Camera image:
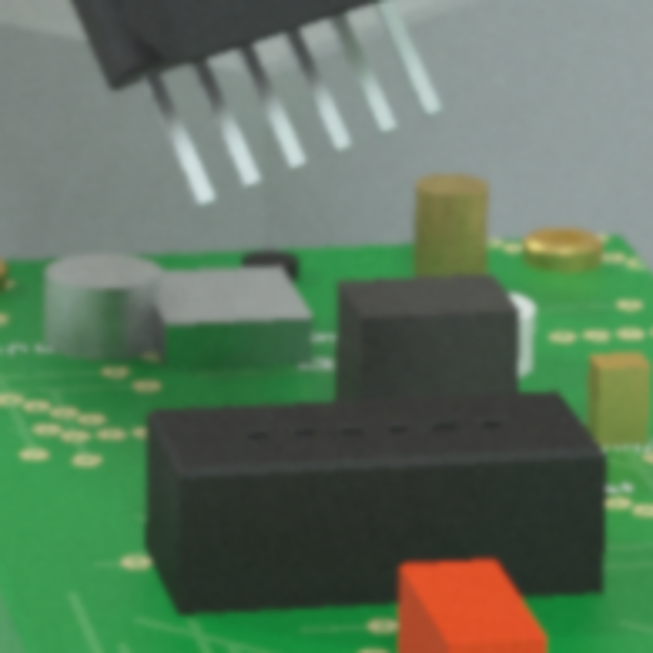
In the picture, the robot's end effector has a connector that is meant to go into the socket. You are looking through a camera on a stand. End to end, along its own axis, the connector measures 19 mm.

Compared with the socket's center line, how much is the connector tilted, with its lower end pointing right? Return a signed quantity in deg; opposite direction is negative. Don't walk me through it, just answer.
25

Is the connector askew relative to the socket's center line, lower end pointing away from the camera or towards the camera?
towards

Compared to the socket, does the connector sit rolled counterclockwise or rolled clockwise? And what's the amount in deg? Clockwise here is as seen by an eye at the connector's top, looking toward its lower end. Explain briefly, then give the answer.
Across its lower end, its midline runs from (199,205) to (439,110)
Matched to the socket, that would run from (197,208) to (442,107)
So it's rolled about 7° counterclockwise
=> counterclockwise, 7°

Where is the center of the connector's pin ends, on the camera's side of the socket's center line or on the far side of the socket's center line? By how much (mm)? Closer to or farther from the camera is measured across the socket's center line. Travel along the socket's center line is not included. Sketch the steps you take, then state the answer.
Lower end at (320,157), socket at (374,428)
Gap along the axis ≈ 18.7 mm
Pushed straight in, it lands at (313,509)
Its miss has a component of 83.2 px towards the camera
Scale that way ≈ 6.39 px/mm
Offset = 83.2 / 6.39 = 13.0 mm
=> camera's side, 13.0 mm
